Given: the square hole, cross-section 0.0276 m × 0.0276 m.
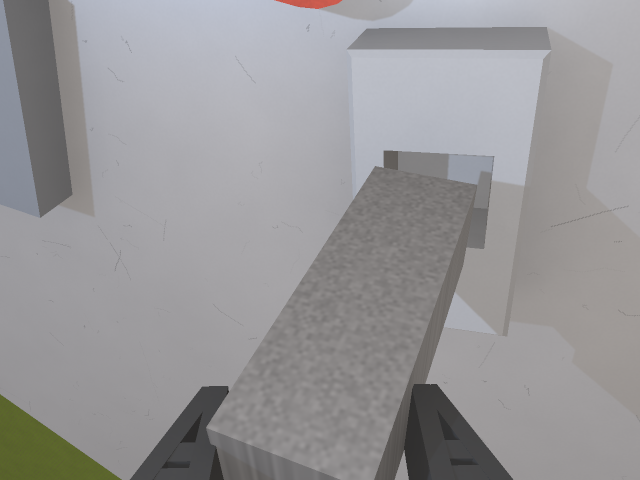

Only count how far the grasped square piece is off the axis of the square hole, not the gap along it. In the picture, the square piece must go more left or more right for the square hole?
More right
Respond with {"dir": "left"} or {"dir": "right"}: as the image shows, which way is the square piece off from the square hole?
{"dir": "left"}
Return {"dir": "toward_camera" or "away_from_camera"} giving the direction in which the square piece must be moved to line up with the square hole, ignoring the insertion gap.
{"dir": "away_from_camera"}
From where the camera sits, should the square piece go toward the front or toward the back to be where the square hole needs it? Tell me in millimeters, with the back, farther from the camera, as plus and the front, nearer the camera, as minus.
+1.8 mm
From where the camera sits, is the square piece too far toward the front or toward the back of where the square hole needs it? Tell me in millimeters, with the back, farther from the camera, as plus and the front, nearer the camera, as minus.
-1.8 mm
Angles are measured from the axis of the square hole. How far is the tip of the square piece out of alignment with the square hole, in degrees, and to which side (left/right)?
6 degrees, right
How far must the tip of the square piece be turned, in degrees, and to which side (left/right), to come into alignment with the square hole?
6 degrees, left
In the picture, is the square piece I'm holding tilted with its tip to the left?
No
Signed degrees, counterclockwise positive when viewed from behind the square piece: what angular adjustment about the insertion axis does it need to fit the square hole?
+4
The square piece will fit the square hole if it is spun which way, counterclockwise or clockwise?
counterclockwise
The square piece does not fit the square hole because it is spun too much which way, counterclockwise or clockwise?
clockwise
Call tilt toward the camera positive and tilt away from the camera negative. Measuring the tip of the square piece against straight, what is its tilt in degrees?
+6°
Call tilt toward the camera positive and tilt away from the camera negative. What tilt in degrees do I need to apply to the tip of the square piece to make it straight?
-6°
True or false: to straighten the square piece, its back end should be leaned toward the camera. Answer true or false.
true
